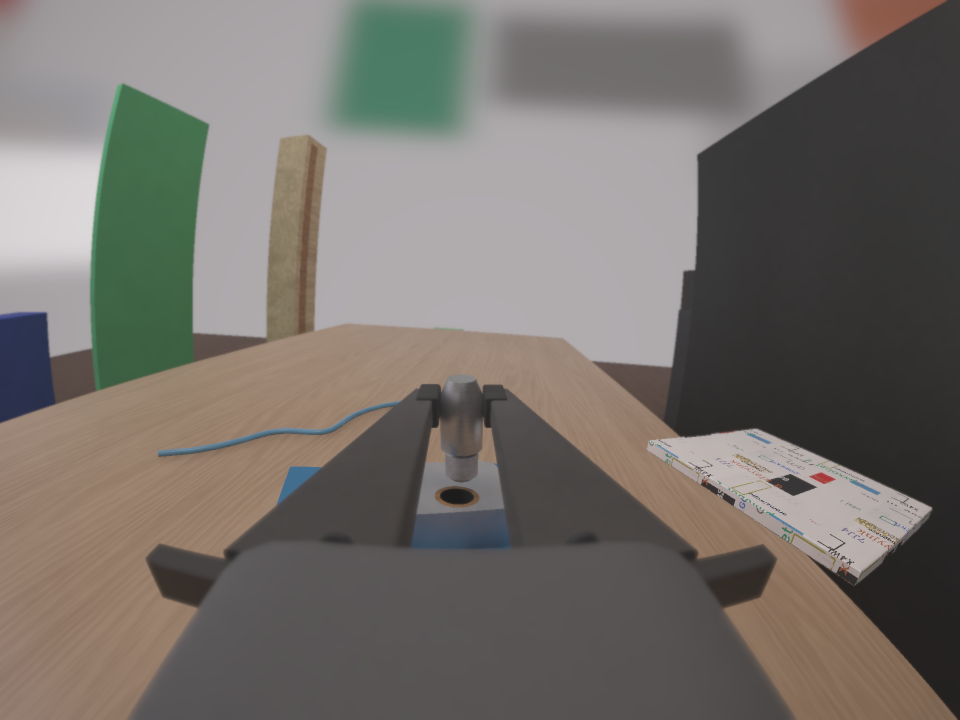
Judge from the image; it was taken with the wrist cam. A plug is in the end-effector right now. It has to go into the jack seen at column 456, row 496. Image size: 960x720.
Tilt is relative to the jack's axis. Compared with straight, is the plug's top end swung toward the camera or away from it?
The top end is swung toward the camera.

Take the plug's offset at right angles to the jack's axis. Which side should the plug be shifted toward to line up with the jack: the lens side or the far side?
the lens side

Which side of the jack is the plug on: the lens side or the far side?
the far side

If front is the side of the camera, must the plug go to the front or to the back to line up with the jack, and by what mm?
To the front, 7.0 mm.

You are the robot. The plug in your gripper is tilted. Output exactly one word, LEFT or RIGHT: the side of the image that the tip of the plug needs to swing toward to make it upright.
LEFT

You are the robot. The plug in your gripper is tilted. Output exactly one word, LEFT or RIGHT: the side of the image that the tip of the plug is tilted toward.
RIGHT

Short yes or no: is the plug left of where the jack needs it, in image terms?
No

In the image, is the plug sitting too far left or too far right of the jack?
Right

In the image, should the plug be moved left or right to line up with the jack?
Left
